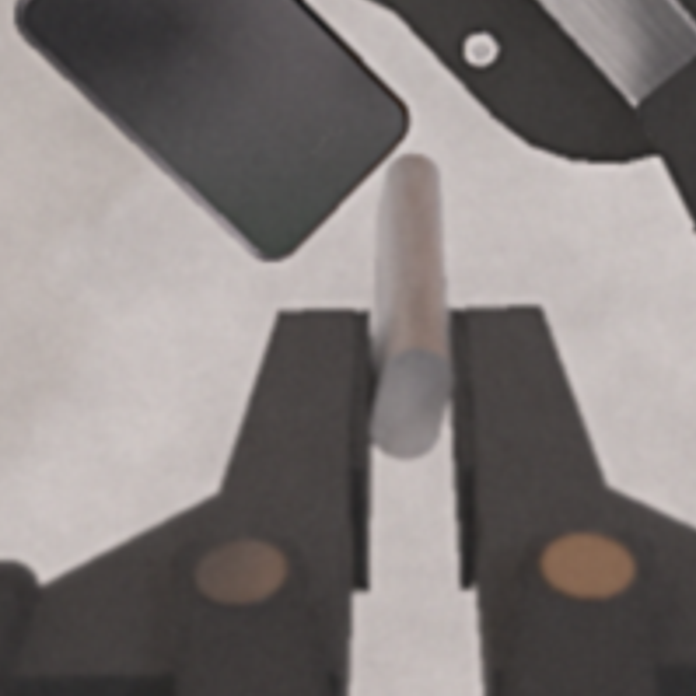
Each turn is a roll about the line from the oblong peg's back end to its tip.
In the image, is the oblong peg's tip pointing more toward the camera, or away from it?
away

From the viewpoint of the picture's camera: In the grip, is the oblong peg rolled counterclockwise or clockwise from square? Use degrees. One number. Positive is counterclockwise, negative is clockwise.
-12

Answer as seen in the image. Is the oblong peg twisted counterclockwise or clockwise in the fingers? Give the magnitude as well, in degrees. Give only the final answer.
clockwise, 12°

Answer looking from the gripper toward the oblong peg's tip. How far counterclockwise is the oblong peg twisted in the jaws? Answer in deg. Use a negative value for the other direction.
-12
